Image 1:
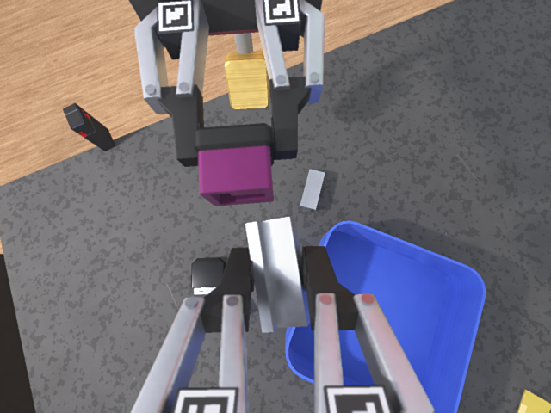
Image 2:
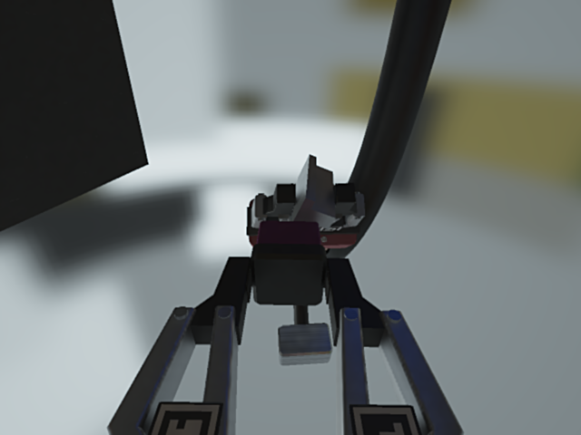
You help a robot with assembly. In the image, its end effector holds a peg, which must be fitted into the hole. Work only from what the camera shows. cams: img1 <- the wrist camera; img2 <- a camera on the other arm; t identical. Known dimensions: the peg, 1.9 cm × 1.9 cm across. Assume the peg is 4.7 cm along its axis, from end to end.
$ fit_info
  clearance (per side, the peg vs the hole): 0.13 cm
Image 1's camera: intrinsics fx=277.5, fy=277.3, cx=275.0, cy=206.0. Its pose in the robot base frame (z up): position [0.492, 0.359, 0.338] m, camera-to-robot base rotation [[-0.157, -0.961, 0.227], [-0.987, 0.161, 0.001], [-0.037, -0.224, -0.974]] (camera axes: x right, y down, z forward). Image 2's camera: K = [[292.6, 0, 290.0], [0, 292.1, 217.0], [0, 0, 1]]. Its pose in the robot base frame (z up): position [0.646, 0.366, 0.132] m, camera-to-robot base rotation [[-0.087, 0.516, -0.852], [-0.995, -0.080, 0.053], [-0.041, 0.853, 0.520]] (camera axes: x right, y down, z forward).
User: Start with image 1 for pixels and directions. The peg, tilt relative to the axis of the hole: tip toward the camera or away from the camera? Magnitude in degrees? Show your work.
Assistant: If it were straight, the peg would be seen about 83° from end-on
It's seen about 88° from end-on
Its tail end leans 88 - 83 = 5° away from the camera, so its tip points toward the camera
So: Toward, 5°
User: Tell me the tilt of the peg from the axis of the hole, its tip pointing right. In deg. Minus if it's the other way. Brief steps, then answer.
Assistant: Tip at (272, 220)
30 mm back along its center line: (283, 284)
If it were straight, that would be at (277, 286)
The difference has a component of 5.7 px right
At about 2.21 px/mm, that's 5.7 / 2.21 = 2.6 mm
Its tail end leans asin(2.6 / 30) = 5° that way, so its tip points left
So: -5
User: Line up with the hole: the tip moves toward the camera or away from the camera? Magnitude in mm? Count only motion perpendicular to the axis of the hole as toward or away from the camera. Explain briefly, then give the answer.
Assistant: Image 1: tip at (272, 220), hole at (240, 198)
Image 2: tip at (315, 217), hole at (288, 244)
Let g be the gap along the axis, d the offset away from image 1's camera, and s the offset to the right in image 1
s ≈ 13.9 mm
In image 1 it looks 11.0 mm out along the axis: 0.98 g + 0.21 d - 0.01 s = 11.0
In image 2 it looks 13.8 mm out along the axis: 0.64 g + 0.77 d + 0.05 s = 13.8
Solving: g = 9.4 mm, d = 9.2 mm
So: Toward, 9.2 mm
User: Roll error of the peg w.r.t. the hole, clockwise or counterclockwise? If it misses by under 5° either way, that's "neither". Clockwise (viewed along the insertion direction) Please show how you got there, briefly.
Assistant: Across its tip, its midline runs from (254, 223) to (292, 216)
Matched to the hole, that would run from (252, 223) to (293, 216)
So it's rolled about 21° counterclockwise
So: Counterclockwise
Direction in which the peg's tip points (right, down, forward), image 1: [-0.16, -0.98, 0.09]
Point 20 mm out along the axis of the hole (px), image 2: (289, 221)
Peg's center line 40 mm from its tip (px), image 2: (316, 177)
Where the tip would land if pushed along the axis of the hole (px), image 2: (316, 228)
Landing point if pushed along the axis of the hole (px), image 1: (271, 200)
